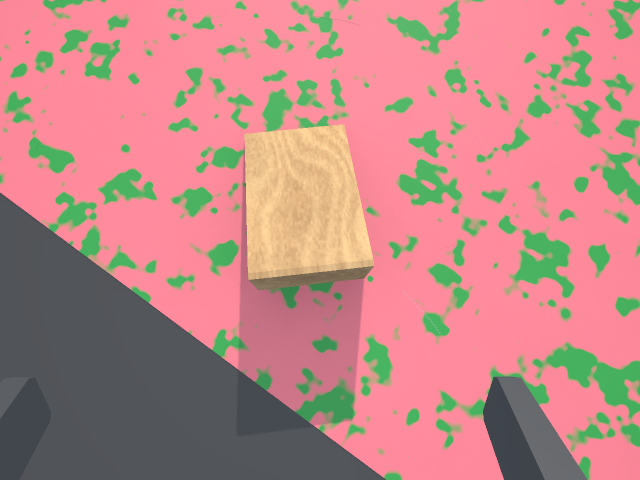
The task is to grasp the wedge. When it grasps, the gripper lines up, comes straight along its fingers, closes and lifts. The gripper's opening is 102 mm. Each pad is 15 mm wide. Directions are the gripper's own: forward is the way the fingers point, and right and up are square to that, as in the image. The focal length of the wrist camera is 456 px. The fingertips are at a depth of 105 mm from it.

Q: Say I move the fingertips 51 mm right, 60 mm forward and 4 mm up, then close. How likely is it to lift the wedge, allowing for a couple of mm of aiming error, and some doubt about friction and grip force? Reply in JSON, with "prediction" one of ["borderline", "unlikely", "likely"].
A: {"prediction": "unlikely"}

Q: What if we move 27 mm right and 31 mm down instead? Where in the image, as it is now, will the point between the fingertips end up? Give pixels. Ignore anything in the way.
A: (375, 472)

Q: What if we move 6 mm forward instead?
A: (269, 372)

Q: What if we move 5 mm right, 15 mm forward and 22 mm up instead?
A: (288, 276)

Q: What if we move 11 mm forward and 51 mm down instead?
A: (278, 473)
